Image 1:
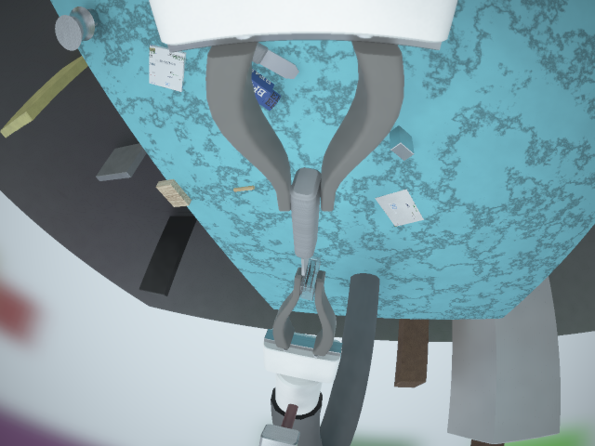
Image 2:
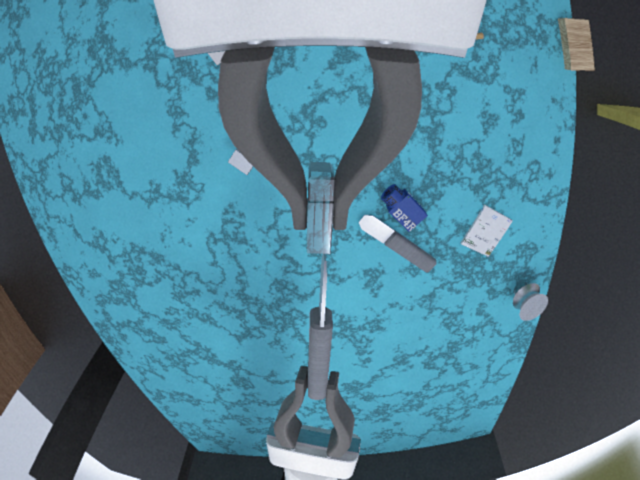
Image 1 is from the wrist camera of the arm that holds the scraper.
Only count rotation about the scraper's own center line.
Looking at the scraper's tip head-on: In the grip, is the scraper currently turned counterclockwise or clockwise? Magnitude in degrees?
Counterclockwise, 14 deg
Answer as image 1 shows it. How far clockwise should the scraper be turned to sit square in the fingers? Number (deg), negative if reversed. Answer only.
-14
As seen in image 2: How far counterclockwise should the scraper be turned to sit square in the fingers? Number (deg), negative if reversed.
-14
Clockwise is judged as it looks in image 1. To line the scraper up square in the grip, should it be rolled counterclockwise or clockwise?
Counterclockwise
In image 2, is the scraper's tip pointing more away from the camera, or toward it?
Toward
